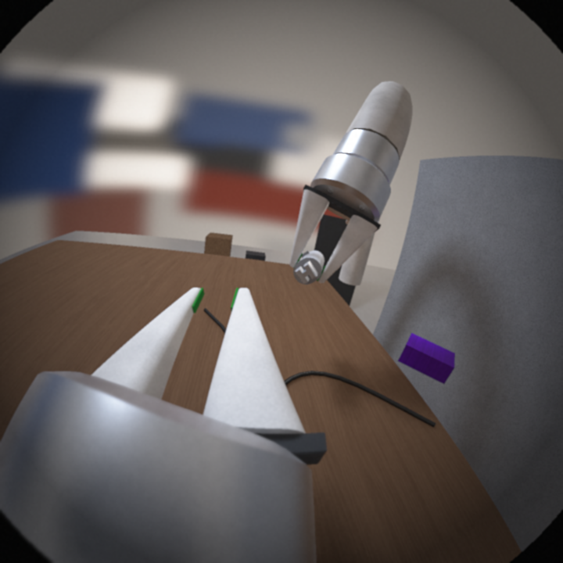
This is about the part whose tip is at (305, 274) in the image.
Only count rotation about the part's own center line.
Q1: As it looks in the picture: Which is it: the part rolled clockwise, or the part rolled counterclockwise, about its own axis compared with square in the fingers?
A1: clockwise
